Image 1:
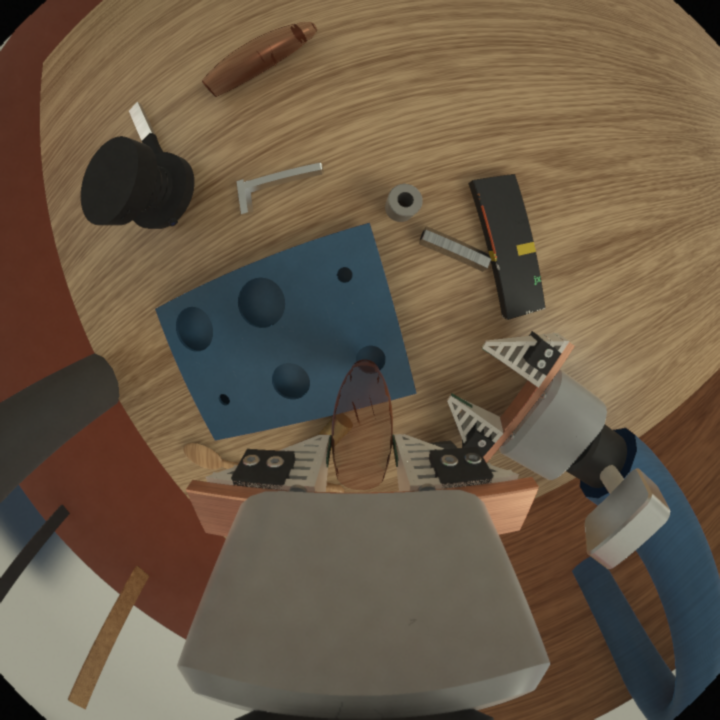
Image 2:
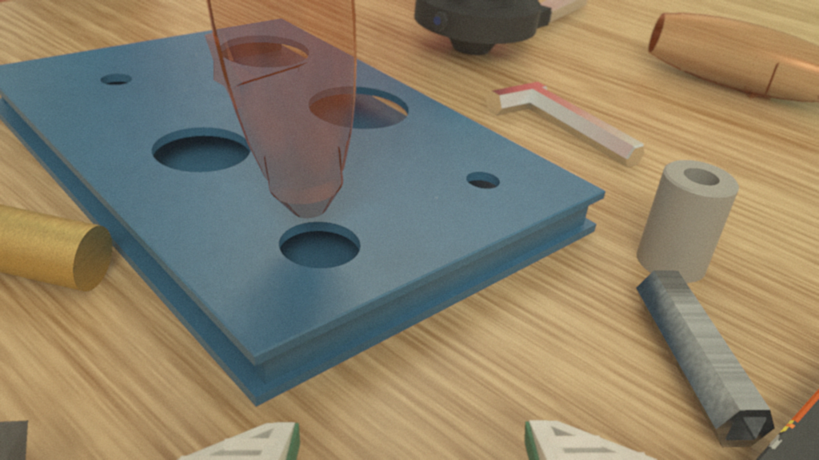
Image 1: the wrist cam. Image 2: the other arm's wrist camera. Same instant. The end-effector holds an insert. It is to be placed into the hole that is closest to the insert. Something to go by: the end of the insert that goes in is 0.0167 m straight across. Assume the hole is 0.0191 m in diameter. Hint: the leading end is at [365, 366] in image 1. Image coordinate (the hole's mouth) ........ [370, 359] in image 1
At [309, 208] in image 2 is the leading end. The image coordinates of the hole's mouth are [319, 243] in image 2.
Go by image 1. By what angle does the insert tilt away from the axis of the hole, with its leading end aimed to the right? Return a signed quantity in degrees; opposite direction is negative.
1

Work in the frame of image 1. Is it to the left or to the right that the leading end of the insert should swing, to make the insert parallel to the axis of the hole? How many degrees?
left, 1°

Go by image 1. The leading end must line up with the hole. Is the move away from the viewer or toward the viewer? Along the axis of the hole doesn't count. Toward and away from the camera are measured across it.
toward

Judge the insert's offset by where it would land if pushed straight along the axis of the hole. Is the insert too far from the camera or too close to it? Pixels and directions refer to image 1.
Too far from the camera, by 1.4 mm.

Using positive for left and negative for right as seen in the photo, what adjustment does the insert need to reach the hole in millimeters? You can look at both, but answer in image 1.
-3.6 mm

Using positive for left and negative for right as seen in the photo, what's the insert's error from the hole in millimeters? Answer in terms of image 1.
+3.6 mm

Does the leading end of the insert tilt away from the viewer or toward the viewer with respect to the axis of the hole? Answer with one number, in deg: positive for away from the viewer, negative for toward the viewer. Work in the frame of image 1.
-8

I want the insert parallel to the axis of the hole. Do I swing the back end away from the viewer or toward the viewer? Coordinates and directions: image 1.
toward
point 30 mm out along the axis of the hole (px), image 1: [371, 378]
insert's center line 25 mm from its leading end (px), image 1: [364, 388]
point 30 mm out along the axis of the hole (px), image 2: [323, 128]
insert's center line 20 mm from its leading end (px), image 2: [299, 131]
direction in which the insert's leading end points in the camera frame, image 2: [0.03, 0.81, 0.59]
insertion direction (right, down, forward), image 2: [-0.09, 0.83, 0.55]
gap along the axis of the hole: 8.0 mm
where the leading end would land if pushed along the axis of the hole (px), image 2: [308, 236]
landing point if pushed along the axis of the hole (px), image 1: [365, 362]
